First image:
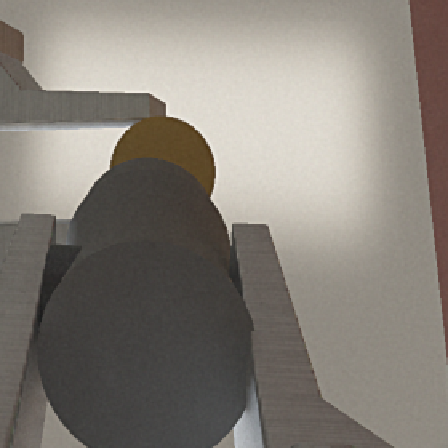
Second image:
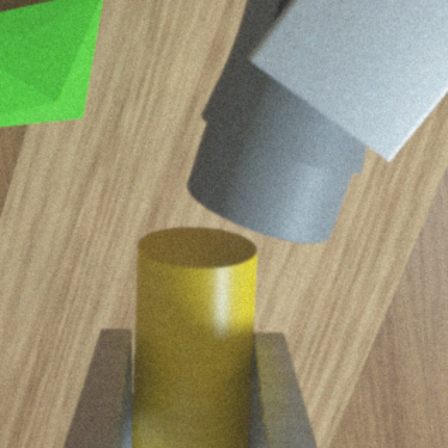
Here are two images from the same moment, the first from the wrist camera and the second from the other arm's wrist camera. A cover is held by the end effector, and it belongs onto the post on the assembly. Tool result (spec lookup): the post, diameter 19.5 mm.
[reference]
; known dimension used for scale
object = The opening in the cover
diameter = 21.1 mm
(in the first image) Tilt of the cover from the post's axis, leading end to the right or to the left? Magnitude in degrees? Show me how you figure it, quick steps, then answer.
Leading end at [147, 227]
30 mm back along its center line: [147, 307]
If it were straight, that would be at [149, 242]
The difference has a component of 3.2 px to the left
At about 7.46 px/mm, that's 3.2 / 7.46 = 0.4 mm
Its tail end leans asin(0.4 / 30) = 1° that way, so its leading end points to the right
Final answer: 1 degree right
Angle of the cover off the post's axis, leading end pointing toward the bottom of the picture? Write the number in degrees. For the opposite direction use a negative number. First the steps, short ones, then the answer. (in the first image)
Leading end at [147, 227]
30 mm back along its center line: [147, 307]
If it were straight, that would be at [149, 242]
The difference has a component of 65.7 px toward the bottom of the picture
At about 8.19 px/mm, that's 65.7 / 8.19 = 8.0 mm
Its tail end leans asin(8.0 / 30) = 15° that way, so its leading end points toward the top of the picture
Final answer: -15
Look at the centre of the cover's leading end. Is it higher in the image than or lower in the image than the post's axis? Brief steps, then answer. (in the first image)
Leading end at [147, 227], post at [162, 170]
Gap along the axis ≈ 7.4 mm
Pushed straight on, it lands at [147, 224]
Its miss has a component of 54.1 px toward the bottom of the picture
Scale that way ≈ 5.86 px/mm
Offset = 54.1 / 5.86 = 9.2 mm
Final answer: lower
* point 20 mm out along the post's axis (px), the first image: [165, 170]
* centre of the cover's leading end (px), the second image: [257, 209]
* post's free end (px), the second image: [197, 245]
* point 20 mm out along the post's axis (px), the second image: [201, 125]
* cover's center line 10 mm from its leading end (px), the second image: [277, 150]
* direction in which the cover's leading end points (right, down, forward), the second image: [-0.30, 0.95, 0.10]
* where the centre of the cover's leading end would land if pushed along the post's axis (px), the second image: [255, 255]
